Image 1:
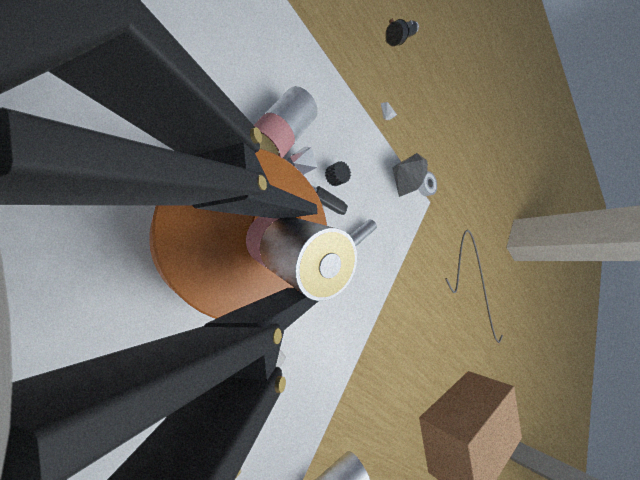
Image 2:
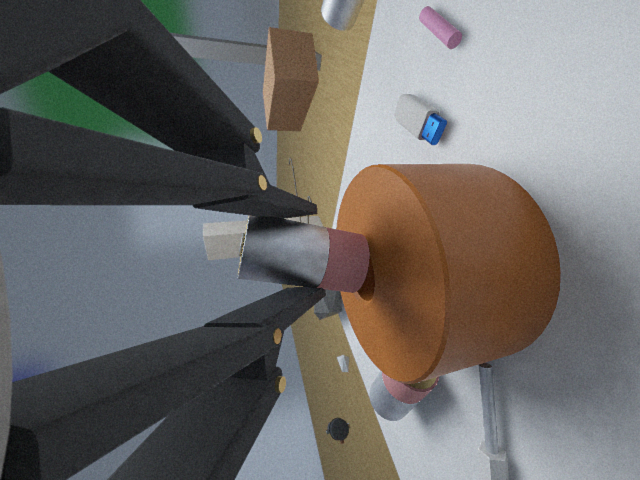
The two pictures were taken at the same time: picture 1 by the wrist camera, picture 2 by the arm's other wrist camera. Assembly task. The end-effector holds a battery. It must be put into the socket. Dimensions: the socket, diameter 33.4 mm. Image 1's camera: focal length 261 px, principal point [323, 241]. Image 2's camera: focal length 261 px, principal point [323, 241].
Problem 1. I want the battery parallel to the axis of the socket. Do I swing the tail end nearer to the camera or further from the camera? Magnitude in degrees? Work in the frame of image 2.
Further, 3°
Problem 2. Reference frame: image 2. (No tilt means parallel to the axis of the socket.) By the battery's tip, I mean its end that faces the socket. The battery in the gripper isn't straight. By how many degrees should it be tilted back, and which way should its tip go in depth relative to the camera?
3°, tip toward the camera
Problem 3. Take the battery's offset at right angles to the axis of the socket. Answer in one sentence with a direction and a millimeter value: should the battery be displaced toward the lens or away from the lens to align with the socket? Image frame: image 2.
It should be displaced 8.8 mm away from the lens.
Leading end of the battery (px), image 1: [271, 238]
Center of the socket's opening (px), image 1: [278, 228]
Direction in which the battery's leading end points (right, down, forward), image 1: [-0.57, -0.20, 0.80]
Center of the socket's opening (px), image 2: [359, 273]
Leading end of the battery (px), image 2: [355, 263]
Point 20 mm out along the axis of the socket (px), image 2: [327, 277]
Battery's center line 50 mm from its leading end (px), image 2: [265, 248]
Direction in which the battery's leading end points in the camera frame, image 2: [0.94, 0.17, 0.29]
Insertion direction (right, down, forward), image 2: [0.95, -0.09, 0.29]
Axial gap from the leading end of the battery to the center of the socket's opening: 5.4 mm
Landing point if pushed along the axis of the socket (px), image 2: [364, 262]
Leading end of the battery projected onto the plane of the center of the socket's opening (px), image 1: [268, 239]
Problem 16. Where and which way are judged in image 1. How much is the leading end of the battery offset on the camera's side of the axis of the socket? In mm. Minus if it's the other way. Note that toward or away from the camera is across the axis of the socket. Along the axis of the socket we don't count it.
8.9
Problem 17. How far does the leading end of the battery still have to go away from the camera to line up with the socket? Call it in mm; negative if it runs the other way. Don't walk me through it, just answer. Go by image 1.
8.9
